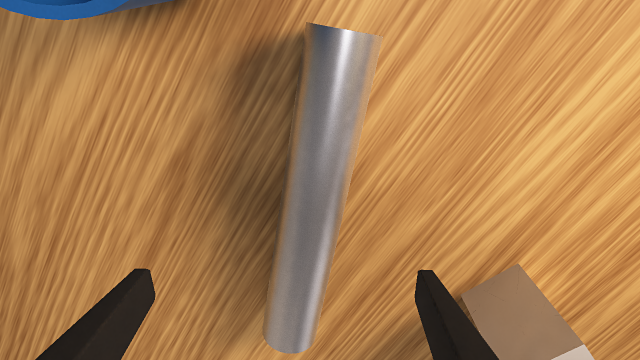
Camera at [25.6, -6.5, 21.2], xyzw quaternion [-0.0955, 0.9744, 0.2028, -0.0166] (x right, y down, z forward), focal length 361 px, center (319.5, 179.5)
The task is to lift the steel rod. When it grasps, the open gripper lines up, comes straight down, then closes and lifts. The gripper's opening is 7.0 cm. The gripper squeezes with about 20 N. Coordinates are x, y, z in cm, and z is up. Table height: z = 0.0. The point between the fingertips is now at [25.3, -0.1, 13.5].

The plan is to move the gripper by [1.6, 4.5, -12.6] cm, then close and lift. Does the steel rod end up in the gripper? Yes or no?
No
